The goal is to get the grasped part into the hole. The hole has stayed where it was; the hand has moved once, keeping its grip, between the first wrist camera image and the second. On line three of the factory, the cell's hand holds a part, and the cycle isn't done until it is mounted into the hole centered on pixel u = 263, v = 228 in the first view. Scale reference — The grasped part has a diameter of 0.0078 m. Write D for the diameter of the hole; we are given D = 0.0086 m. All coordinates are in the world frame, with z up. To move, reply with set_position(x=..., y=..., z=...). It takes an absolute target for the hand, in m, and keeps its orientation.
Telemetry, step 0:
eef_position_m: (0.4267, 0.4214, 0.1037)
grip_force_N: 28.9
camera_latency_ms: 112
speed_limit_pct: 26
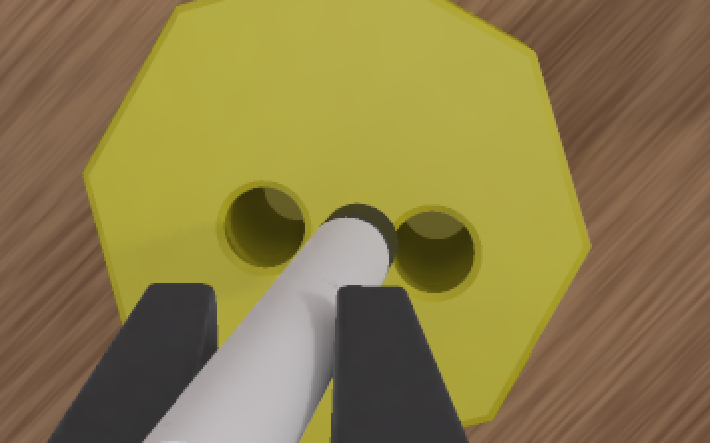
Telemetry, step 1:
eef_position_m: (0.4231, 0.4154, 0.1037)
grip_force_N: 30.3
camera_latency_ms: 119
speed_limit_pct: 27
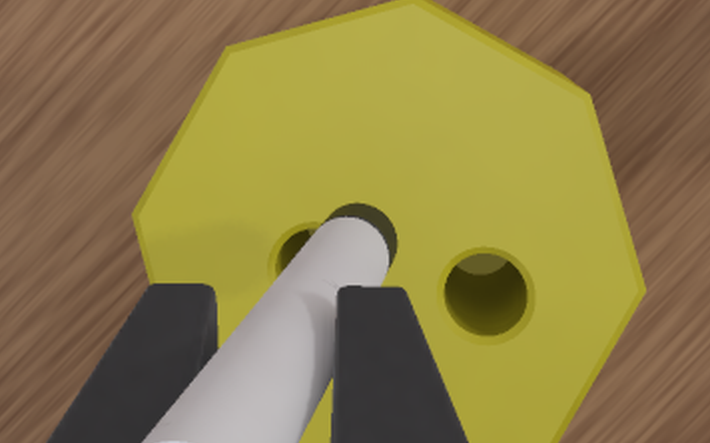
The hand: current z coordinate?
0.1037

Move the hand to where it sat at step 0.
set_position(x=0.4267, y=0.4214, z=0.1037)
